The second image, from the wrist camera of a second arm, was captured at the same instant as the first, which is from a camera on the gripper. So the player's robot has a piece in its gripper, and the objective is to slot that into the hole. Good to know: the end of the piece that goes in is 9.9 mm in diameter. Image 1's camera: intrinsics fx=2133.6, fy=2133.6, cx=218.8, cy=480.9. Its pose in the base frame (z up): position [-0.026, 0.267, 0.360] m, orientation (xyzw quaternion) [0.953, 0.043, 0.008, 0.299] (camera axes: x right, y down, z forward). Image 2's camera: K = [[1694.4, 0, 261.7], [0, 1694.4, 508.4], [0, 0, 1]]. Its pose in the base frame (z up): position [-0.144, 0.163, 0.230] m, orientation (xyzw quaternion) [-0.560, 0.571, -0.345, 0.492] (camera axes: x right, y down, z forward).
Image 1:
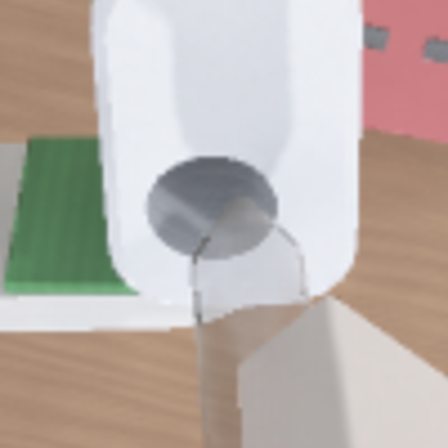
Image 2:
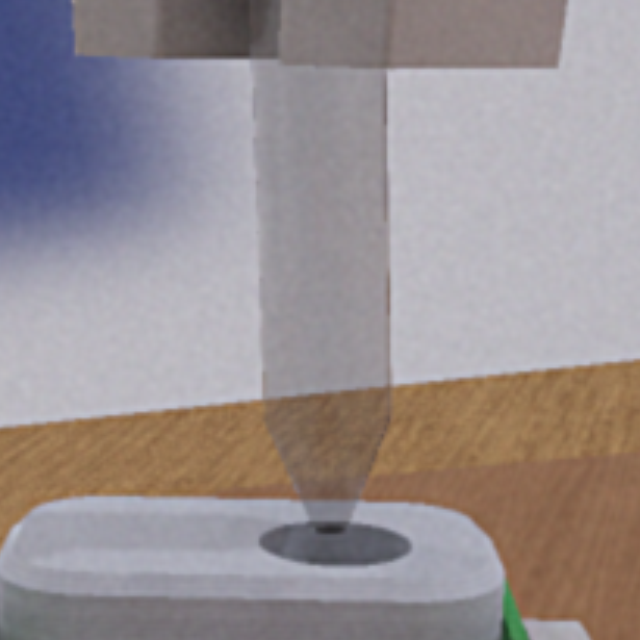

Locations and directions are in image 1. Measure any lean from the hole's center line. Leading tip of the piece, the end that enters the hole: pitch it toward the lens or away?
Toward the lens

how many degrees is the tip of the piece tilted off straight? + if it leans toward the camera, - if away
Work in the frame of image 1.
-3°

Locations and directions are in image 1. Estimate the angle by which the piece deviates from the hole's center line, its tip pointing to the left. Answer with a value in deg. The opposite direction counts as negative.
3

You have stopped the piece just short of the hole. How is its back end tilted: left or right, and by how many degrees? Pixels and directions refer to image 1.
Right, 3°

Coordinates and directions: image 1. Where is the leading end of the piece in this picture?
(241, 207)

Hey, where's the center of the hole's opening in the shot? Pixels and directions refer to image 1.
(211, 209)

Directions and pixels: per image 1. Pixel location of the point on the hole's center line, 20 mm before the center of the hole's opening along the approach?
(211, 362)

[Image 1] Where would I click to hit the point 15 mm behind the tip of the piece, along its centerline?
(252, 312)

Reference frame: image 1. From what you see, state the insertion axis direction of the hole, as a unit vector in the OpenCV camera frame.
[0.00, -0.72, 0.69]

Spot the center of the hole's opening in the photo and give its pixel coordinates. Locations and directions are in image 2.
(335, 543)

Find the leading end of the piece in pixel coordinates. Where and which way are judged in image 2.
(330, 530)

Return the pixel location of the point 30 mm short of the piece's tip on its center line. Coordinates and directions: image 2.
(320, 136)

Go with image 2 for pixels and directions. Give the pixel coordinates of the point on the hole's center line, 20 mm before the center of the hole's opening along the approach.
(344, 282)

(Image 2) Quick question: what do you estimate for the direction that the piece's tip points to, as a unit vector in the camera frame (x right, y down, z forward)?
[0.03, 0.97, 0.22]

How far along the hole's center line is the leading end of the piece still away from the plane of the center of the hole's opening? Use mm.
0 mm

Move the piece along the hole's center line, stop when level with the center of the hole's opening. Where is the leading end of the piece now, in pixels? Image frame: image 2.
(330, 533)

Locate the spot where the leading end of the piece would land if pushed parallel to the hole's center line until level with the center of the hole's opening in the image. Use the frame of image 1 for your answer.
(240, 205)
